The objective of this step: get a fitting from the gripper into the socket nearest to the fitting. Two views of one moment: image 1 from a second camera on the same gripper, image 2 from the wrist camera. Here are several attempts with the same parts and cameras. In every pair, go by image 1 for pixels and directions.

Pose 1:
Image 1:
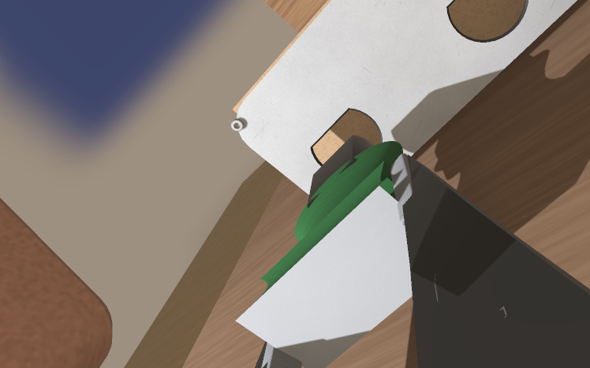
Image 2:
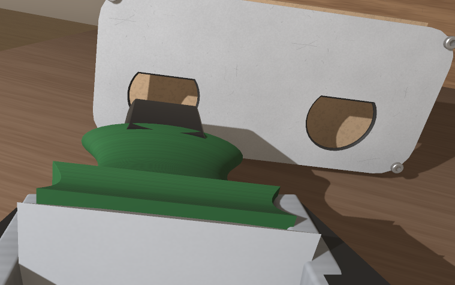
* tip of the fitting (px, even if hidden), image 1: (347, 166)

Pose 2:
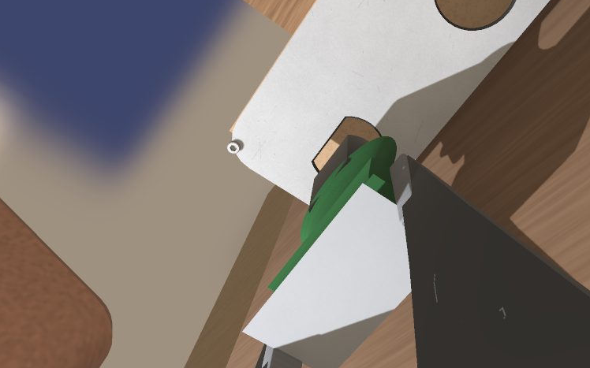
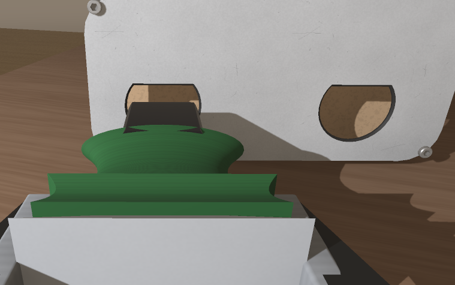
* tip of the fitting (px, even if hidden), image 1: (347, 166)

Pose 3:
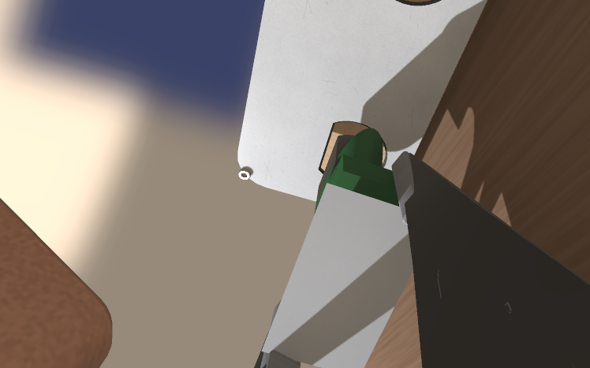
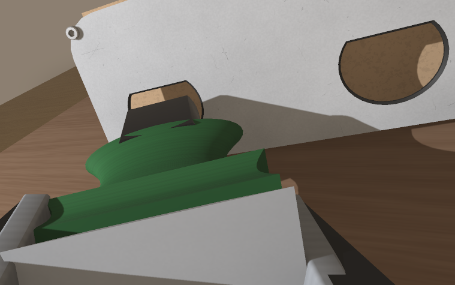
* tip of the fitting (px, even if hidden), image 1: (347, 166)

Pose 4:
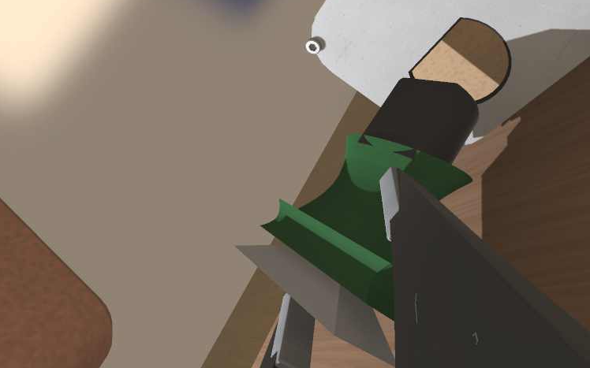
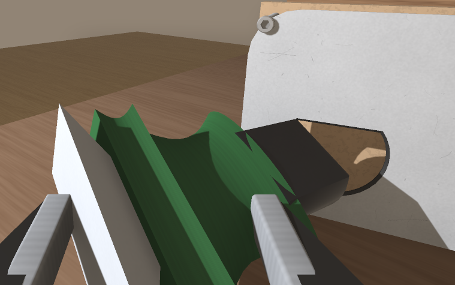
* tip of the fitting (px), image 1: (439, 95)
